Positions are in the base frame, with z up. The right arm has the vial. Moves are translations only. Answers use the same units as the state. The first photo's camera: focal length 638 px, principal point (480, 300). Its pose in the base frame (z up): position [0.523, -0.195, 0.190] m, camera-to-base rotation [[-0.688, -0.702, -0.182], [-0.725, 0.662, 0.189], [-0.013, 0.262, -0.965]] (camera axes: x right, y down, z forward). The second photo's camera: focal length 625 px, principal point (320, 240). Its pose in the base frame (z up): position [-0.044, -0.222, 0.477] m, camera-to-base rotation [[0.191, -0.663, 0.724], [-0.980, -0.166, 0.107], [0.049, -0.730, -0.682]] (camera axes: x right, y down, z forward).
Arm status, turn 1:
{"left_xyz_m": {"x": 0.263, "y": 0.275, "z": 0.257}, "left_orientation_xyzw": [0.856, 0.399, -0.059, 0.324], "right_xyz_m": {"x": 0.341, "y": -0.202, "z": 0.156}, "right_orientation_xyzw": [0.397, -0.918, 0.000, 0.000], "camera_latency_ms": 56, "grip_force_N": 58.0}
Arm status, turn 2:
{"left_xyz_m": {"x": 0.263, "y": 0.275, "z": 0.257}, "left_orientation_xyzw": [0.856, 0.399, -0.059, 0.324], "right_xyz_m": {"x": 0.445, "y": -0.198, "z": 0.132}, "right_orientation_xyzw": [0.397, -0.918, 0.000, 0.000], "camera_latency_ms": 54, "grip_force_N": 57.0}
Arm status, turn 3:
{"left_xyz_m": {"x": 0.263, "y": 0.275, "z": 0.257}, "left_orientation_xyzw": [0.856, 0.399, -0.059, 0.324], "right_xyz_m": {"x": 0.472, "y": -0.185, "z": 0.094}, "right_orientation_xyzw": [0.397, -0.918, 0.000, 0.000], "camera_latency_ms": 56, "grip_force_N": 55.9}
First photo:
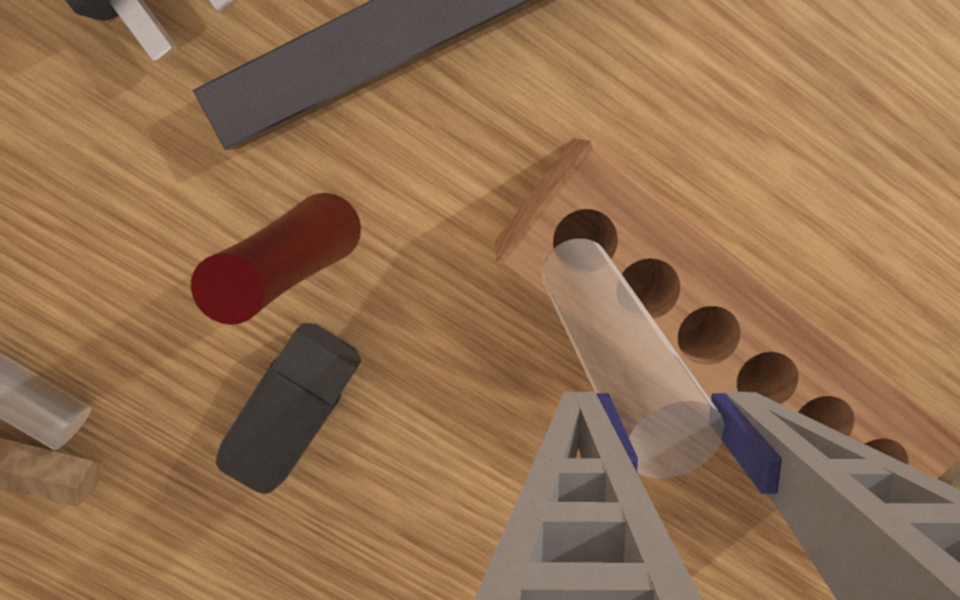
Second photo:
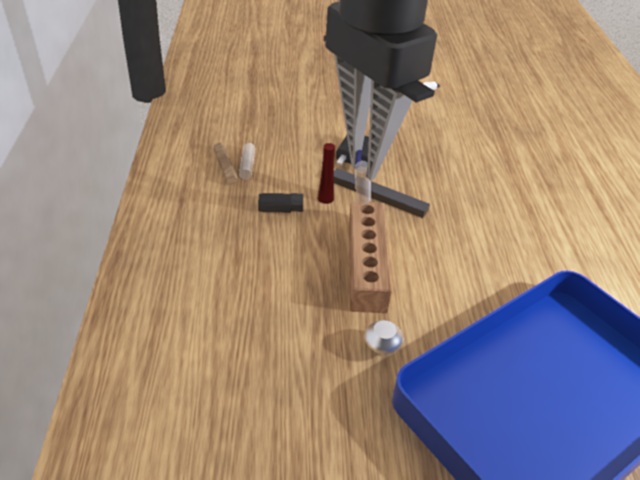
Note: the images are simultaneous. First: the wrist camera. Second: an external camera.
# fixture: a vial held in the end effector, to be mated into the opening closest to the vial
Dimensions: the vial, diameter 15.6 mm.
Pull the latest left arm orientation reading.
[0.856, 0.399, -0.059, 0.324]
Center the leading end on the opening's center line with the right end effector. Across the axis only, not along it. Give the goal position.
{"x": 0.472, "y": -0.191, "z": 0.094}
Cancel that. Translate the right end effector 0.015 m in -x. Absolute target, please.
{"x": 0.457, "y": -0.185, "z": 0.094}
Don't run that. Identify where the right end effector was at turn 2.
{"x": 0.445, "y": -0.198, "z": 0.132}
